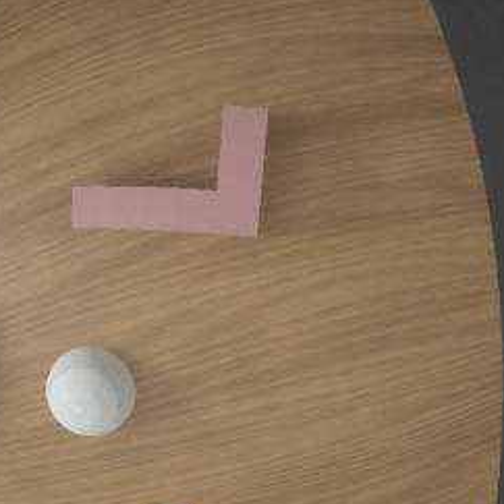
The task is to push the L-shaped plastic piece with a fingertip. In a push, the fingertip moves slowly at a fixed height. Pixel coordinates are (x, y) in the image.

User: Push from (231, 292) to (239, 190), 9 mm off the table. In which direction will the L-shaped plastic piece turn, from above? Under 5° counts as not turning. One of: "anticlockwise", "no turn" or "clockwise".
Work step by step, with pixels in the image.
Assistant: In the image, it goes mostly up.
The center of mass is at (190, 191).
The push's line passes right of the center of mass.
Pushing up, right of the center of mass, turns it counterclockwise.
Answer: anticlockwise
